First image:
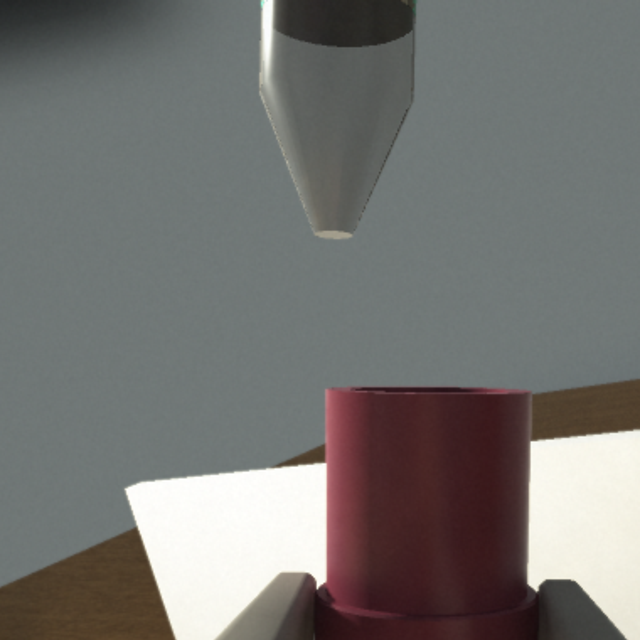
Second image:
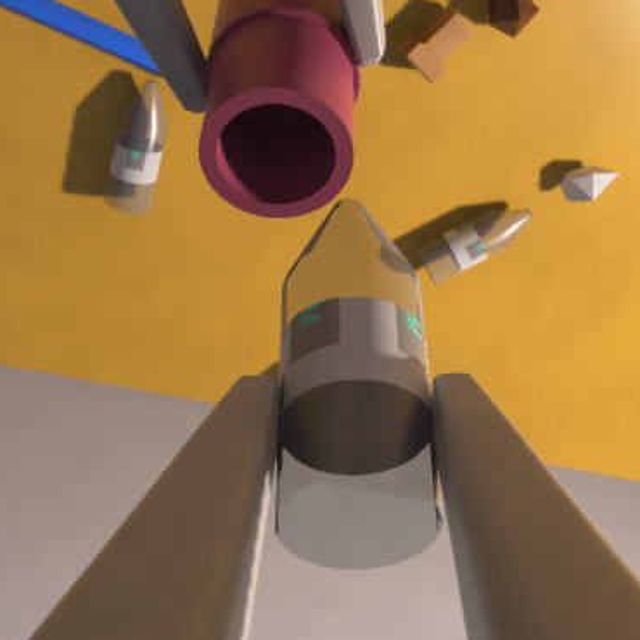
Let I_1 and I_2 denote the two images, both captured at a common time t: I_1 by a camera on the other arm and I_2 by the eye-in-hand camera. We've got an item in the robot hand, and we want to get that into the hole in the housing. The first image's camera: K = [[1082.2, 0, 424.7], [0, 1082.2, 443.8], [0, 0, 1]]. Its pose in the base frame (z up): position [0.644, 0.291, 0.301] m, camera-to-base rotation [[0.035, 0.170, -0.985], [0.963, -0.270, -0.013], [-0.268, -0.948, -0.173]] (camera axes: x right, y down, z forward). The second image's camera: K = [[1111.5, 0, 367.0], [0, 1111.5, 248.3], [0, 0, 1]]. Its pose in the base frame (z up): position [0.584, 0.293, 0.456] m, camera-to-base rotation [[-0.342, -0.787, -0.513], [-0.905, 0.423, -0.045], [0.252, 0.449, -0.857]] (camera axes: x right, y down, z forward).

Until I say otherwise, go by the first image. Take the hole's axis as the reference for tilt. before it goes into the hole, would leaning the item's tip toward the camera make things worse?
yes

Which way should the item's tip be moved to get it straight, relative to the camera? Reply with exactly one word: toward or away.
away

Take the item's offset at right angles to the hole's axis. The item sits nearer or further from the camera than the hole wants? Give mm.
Further, 1.8 mm.
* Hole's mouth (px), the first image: (429, 389)
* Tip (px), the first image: (333, 234)
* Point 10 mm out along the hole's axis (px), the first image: (430, 311)
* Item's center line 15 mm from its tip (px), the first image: (336, 118)
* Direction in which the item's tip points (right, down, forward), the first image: [-0.02, 1.00, -0.01]
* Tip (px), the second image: (348, 210)
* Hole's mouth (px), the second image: (276, 155)
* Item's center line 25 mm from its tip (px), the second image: (352, 330)
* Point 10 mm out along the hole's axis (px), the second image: (273, 189)
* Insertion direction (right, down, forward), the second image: [-0.01, -0.61, 0.79]
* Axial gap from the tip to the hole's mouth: 19.7 mm
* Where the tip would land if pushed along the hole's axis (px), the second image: (348, 141)
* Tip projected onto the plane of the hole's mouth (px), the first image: (332, 388)

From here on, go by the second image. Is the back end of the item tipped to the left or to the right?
right

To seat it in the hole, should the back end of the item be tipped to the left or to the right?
left
